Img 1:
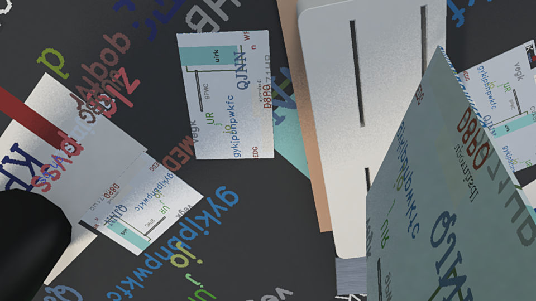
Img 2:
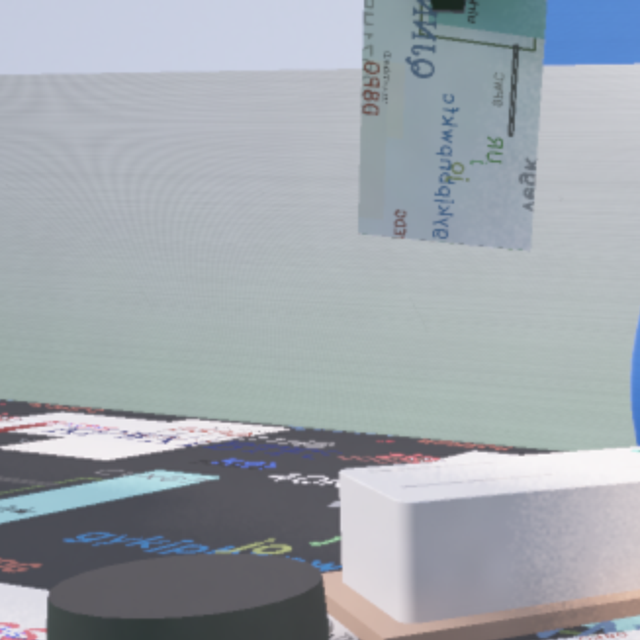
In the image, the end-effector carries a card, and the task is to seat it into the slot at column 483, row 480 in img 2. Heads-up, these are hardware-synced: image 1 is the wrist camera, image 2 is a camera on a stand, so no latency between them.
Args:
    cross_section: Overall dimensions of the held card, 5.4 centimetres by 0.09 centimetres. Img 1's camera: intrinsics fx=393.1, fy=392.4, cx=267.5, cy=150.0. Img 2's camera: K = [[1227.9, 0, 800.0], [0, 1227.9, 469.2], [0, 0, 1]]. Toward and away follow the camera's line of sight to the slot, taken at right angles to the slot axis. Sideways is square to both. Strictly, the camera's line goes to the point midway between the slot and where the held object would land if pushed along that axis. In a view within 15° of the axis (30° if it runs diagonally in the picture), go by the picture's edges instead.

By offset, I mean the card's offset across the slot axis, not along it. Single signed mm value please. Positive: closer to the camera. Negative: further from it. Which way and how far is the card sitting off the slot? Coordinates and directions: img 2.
3.4
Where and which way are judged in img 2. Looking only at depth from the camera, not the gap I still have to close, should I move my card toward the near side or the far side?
Toward the far side.
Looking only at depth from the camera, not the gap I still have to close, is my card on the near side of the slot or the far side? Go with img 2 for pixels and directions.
It's on the near side.
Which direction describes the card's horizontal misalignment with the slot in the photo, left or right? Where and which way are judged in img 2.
Left
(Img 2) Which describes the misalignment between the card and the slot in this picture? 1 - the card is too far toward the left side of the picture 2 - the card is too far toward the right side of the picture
1
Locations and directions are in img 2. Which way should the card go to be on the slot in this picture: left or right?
right
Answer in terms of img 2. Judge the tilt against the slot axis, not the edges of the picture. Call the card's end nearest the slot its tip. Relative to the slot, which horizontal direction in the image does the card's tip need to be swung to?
Right
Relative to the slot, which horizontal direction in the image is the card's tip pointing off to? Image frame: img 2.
Left
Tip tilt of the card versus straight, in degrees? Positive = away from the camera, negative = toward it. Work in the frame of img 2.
+9°
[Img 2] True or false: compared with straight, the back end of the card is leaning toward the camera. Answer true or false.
true
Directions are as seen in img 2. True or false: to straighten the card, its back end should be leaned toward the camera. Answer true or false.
false
